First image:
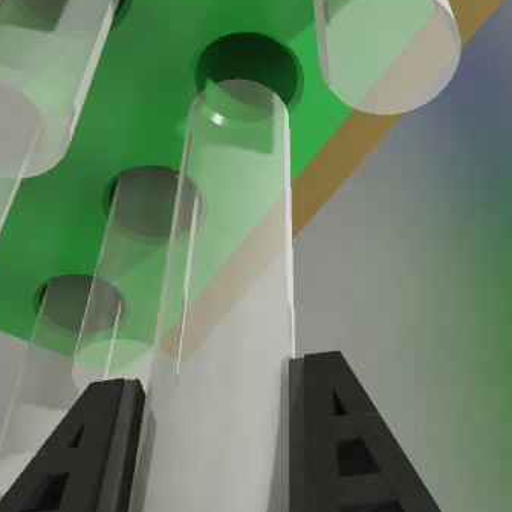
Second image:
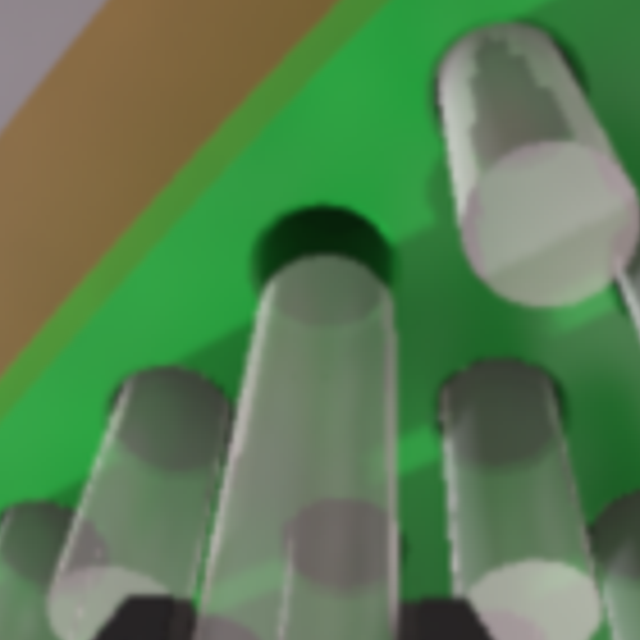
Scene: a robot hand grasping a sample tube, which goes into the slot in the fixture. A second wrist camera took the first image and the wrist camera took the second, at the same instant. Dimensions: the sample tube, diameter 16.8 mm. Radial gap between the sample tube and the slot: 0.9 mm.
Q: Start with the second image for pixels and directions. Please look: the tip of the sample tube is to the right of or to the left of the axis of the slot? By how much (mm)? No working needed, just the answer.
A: 0.9 mm right

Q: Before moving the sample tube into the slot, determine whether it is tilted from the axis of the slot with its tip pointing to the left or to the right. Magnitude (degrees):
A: 0 deg
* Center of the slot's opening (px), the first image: (246, 81)
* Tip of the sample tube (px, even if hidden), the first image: (239, 119)
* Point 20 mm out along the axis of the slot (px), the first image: (242, 145)
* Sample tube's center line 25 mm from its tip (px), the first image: (233, 215)
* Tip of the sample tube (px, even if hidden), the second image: (327, 313)
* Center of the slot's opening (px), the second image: (325, 271)
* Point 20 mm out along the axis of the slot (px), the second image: (317, 342)
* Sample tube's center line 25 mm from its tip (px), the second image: (316, 421)
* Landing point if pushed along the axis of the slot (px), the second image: (331, 271)
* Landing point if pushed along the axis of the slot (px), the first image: (241, 82)
